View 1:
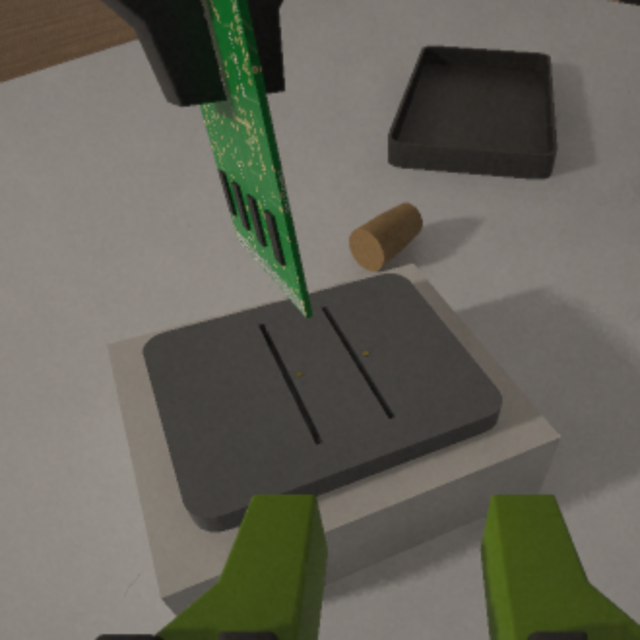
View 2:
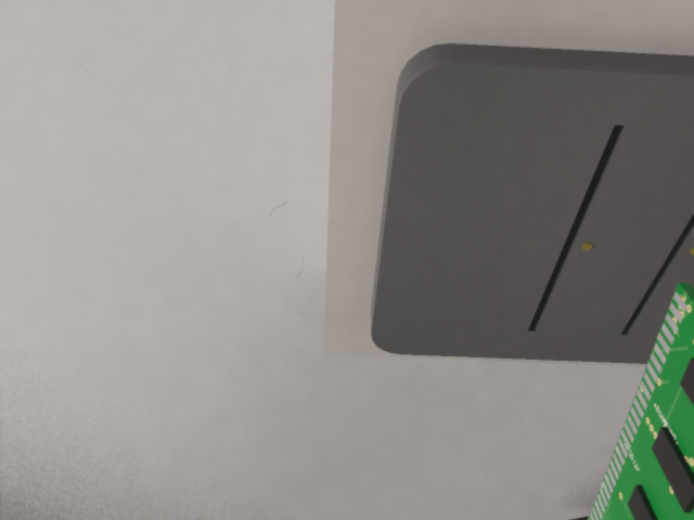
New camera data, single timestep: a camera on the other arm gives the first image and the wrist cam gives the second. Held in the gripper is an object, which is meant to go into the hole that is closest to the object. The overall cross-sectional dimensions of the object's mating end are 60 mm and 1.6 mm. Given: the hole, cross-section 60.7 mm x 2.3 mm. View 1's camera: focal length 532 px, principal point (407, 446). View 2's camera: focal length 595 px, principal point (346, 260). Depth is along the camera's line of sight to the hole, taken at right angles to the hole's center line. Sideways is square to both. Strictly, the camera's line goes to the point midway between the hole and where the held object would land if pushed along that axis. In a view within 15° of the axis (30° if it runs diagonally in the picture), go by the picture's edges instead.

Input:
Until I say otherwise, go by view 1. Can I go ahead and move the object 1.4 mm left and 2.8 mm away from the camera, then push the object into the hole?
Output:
No. Tilt the object's rear end 2 deg right and 11 deg towards the camera, pivoting on its leading end. Twist it 3 deg clockwise, as seen from its rear end. Then make that move, and push it straight in.
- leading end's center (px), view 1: (270, 273)
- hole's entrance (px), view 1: (287, 378)
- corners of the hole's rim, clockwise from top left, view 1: (258, 325), (264, 324), (323, 441), (315, 444)
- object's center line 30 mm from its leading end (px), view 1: (238, 147)
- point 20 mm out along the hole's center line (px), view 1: (277, 330)
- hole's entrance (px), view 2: (569, 245)
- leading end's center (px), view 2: (628, 422)
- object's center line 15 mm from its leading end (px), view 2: (666, 499)
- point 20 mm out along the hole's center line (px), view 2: (594, 316)
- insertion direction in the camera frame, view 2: [0.01, -0.71, 0.71]
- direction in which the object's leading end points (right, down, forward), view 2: [0.01, -0.56, 0.83]
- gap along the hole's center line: 41.3 mm
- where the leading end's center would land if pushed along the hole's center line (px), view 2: (568, 255)
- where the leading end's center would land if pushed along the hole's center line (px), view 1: (293, 383)
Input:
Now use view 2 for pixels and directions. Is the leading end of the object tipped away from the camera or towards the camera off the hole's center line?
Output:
away
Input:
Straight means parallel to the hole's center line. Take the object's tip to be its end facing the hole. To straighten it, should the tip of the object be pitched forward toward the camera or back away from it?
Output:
The tip should be pitched forward toward the camera.
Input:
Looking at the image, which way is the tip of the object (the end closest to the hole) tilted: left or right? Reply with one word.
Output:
left
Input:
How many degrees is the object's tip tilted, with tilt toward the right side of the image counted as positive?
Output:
-5°
